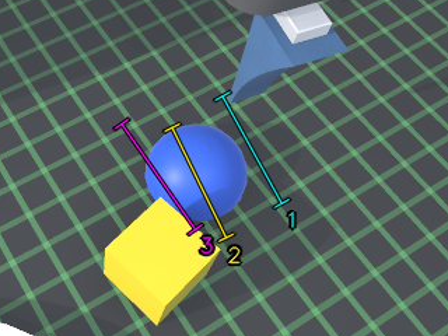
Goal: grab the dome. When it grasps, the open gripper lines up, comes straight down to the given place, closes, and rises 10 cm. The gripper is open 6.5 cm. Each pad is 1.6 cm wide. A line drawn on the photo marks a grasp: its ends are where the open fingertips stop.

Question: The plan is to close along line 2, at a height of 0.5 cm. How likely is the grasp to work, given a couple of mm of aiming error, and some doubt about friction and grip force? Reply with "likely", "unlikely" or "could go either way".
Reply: likely
